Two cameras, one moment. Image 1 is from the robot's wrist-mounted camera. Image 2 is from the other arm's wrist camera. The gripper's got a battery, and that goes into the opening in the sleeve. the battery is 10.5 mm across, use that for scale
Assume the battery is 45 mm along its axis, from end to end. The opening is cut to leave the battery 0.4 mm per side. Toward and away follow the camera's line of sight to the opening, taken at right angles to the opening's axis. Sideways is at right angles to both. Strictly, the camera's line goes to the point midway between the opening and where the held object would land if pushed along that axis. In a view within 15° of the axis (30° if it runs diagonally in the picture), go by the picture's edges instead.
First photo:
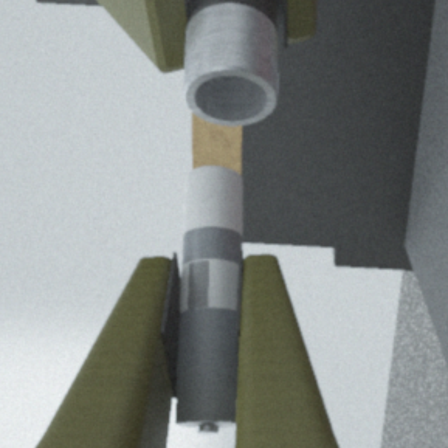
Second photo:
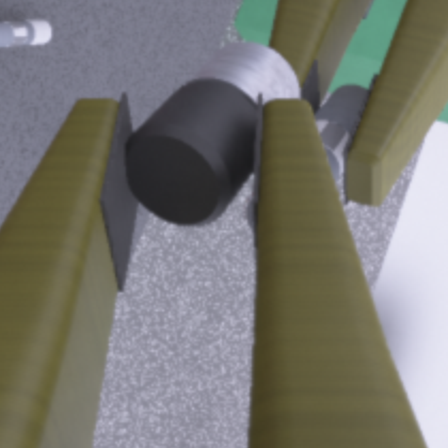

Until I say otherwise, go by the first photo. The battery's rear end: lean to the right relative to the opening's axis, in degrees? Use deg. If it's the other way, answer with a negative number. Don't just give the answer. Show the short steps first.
Tip at (214, 177)
30 mm back along its center line: (210, 338)
If it were straight, that would be at (209, 335)
The difference has a component of 0.2 px to the right
At about 6.08 px/mm, that's 0.2 / 6.08 = 0.0 mm
Its rear end leans asin(0.0 / 30) = 0° that way
Answer: 0

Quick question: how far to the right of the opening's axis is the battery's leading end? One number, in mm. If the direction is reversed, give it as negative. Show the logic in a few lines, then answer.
Tip at (214, 177), opening at (230, 99)
Gap along the axis ≈ 0.5 mm
Pushed straight in, it lands at (214, 175)
Its miss has a component of 14.7 px to the left
Scale that way ≈ 5.97 px/mm
Offset = 14.7 / 5.97 = 2.5 mm
Answer: -2.5

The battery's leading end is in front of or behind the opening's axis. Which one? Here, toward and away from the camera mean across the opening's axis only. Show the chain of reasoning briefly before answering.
The first photo: tip at (214, 177), opening at (230, 99)
The second photo: tip at (274, 219), opening at (252, 87)
Let g be the gap along the axis, d the offset away from the first photo's camera, and s the offset to the right in the first photo
s ≈ -2.5 mm
In the first photo it looks 14.1 mm out along the axis: 0.79 g + 0.61 d + 0.01 s = 14.1
In the second photo it looks -13.1 mm out along the axis: 0.57 g - 0.65 d - 0.5 s = -13.1
Solving: g = 0.5 mm, d = 22.5 mm
Answer: behind

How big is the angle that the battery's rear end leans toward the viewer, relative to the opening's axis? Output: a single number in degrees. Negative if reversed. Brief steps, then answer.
Tip at (214, 177)
30 mm back along its center line: (210, 338)
If it were straight, that would be at (209, 335)
The difference has a component of 3.8 px away from the viewer
At about 1.83 px/mm, that's 3.8 / 1.83 = 2.1 mm
Its rear end leans asin(2.1 / 30) = 4° that way, so its tip points toward the viewer
Answer: -4
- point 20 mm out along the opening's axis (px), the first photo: (228, 215)
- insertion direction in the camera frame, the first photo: [-0.02, -0.91, 0.42]
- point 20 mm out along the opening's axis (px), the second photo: (299, 33)
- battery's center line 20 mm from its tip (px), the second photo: (315, 162)
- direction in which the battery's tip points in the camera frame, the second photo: [-0.35, 0.41, -0.84]
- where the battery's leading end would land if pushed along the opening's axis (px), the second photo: (273, 220)

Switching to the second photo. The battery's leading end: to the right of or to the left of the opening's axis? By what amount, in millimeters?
14.1 mm right

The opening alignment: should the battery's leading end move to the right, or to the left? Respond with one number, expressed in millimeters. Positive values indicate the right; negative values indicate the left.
-14.1
